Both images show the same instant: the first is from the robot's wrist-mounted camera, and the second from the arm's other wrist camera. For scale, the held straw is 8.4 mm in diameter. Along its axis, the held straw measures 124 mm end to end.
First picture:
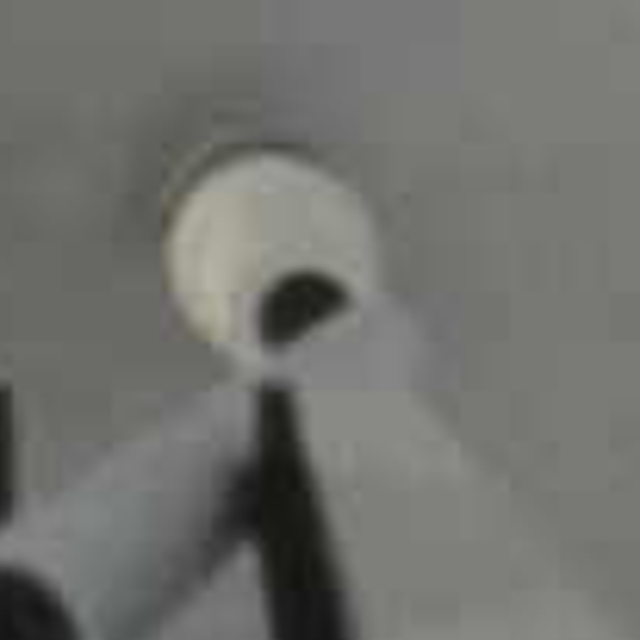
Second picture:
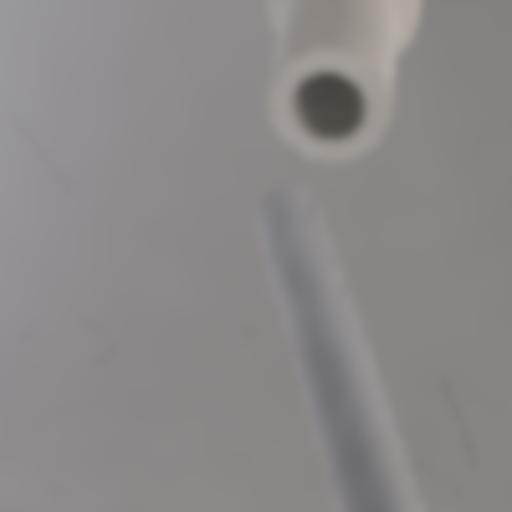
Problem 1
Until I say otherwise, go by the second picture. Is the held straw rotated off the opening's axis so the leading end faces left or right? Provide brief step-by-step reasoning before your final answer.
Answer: Leading end at (287, 215)
30 mm back along its center line: (336, 372)
If it were straight, that would be at (264, 357)
The difference has a component of 74.6 px right
At about 9.31 px/mm, that's 74.6 / 9.31 = 8.0 mm
Its rear end leans asin(8.0 / 30) = 15° that way, so its leading end points left
So: left

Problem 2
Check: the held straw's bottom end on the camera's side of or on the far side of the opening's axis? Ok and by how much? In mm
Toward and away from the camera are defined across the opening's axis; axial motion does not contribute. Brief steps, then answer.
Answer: The second picture: leading end at (287, 215), opening at (329, 107)
The first picture: leading end at (375, 345), opening at (307, 321)
Let g be the gap along the axis, d the offset away from the second picture's camera, and s the offset to the right in the second picture
s ≈ -3.1 mm
In the second picture it looks 13.7 mm out along the axis: 0.44 g + 0.9 d + 0.02 s = 13.7
In the first picture it looks 4.7 mm out along the axis: 0.22 g - 0.76 d - 0.62 s = 4.7
Solving: g = 24.3 mm, d = 3.4 mm
So: far side, 3.4 mm
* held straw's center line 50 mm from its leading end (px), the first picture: (286, 417)
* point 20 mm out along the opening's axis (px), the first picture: (329, 363)
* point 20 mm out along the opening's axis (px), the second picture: (318, 178)
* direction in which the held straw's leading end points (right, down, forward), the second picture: [-0.27, -0.68, 0.68]
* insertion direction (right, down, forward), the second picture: [-0.01, -0.63, 0.78]
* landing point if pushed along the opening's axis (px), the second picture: (303, 124)
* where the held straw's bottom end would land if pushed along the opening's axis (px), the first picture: (343, 295)

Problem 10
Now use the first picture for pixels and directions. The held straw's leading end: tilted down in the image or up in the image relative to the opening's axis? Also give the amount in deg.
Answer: down, 5°

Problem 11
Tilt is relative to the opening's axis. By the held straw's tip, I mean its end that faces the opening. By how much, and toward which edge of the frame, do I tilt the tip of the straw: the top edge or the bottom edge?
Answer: 5° toward the top edge

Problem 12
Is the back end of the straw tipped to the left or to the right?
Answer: left
